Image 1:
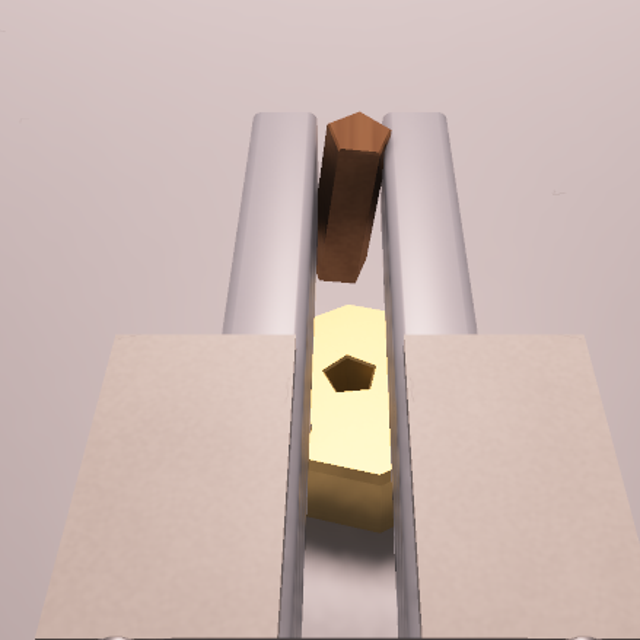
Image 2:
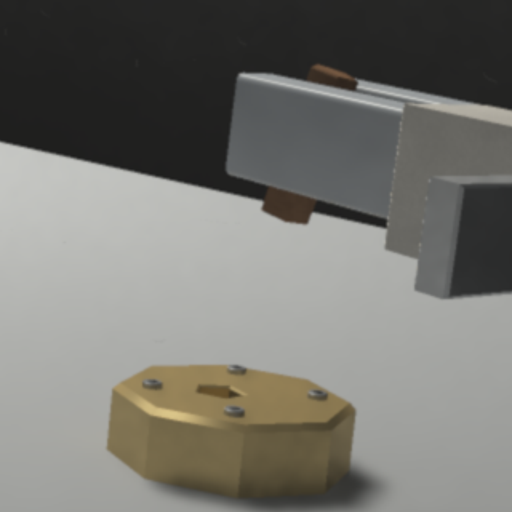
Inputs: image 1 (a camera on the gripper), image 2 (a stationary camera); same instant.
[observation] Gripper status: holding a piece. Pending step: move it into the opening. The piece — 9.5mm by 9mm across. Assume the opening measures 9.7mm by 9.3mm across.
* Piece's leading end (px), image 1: [337, 264]
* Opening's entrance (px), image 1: [350, 374]
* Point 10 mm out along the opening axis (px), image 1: [350, 335]
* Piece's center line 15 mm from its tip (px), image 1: [348, 200]
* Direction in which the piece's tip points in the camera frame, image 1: [-0.12, 0.71, 0.70]
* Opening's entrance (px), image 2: [219, 391]
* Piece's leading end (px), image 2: [283, 216]
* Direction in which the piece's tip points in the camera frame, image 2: [-0.31, 0.93, 0.19]
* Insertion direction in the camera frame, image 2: [-0.09, 0.99, 0.12]
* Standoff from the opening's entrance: 38.2 mm
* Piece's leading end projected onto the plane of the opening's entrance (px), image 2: [262, 411]
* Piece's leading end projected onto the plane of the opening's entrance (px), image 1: [339, 430]
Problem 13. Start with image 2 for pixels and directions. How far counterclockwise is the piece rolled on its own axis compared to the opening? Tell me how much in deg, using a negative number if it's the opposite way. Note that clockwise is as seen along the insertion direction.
-6.9
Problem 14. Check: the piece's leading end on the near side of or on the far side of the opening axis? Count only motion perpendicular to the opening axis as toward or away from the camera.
Near side
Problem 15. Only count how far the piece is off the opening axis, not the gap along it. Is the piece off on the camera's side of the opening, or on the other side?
the camera's side
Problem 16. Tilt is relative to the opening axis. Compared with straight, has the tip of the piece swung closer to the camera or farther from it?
farther
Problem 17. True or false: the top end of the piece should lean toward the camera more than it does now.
False
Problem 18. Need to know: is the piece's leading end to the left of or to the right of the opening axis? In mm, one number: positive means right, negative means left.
8.7
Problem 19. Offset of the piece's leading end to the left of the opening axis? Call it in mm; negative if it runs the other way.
-8.7
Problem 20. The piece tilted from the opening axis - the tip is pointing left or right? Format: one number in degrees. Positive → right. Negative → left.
-13.2
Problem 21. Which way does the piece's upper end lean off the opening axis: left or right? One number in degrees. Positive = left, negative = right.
-13.2
